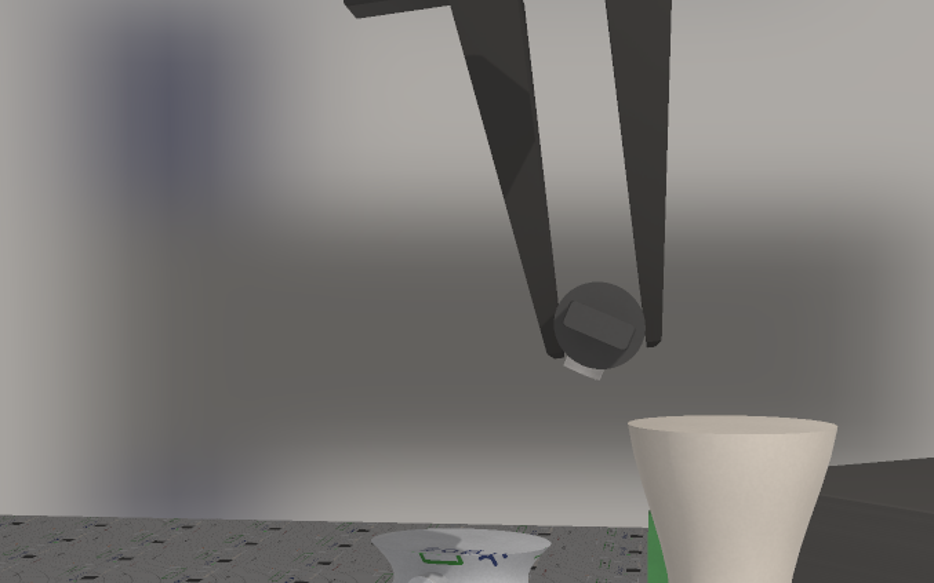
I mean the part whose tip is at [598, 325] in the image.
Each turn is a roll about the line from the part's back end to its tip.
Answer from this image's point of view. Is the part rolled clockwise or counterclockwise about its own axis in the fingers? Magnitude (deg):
30.0° clockwise
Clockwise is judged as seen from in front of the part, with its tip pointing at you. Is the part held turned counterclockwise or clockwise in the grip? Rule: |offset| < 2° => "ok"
clockwise
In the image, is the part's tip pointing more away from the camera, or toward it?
toward
